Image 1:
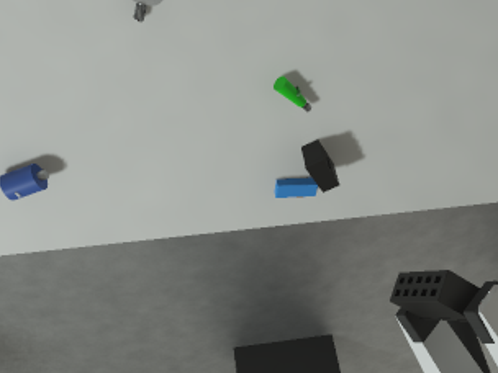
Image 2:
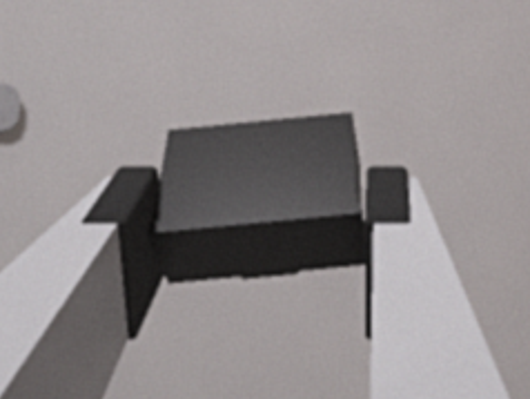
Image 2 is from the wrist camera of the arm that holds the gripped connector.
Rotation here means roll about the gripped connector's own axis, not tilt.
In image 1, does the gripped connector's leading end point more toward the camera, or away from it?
Toward
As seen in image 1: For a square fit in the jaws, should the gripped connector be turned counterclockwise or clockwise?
Counterclockwise
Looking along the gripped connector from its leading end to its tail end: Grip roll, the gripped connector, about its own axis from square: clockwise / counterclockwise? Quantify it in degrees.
Clockwise, 5 degrees
